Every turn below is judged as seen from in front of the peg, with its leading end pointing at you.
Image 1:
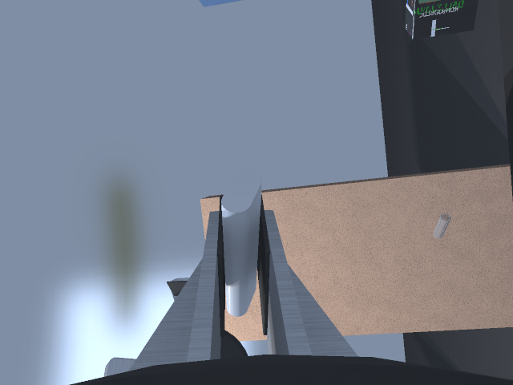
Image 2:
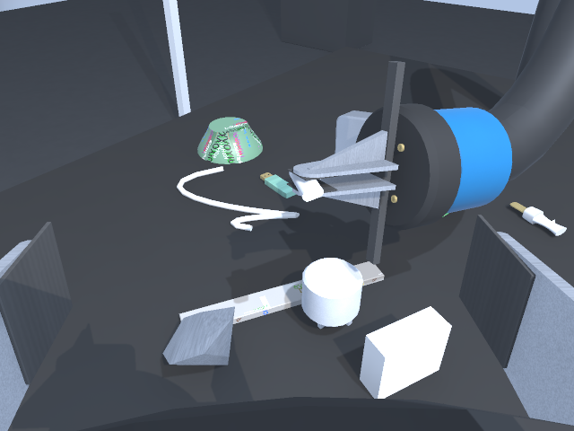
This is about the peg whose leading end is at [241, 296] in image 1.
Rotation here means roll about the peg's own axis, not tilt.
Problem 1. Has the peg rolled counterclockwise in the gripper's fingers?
Yes

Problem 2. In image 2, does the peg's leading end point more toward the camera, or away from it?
Toward

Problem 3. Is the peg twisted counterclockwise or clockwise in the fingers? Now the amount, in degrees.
Counterclockwise, 22 degrees
